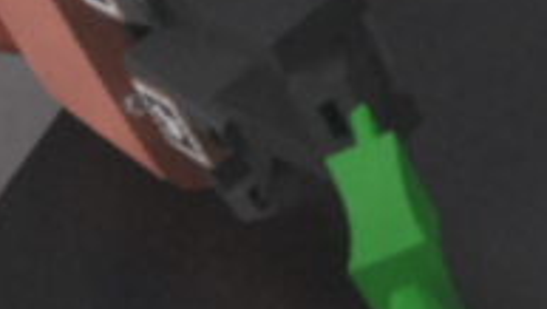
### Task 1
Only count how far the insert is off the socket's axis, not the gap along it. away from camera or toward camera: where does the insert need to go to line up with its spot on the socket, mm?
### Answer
away from camera, 2.0 mm
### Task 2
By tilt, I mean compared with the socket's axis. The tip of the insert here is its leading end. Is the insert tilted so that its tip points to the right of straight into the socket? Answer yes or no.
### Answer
no
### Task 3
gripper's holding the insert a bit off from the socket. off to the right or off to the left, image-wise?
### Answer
to the right
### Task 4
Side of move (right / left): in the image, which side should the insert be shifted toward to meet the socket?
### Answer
Left
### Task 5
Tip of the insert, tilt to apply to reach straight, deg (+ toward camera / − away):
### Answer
4°
